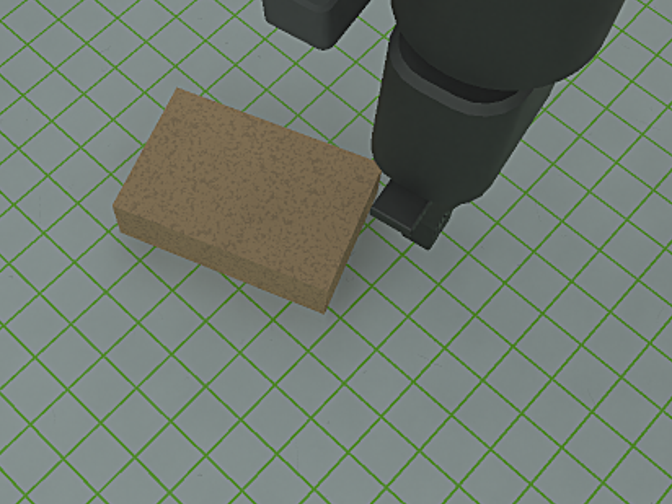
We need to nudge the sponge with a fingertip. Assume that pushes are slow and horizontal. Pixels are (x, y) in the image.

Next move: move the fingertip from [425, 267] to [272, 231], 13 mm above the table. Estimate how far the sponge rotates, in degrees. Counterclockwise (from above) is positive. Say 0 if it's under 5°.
-13
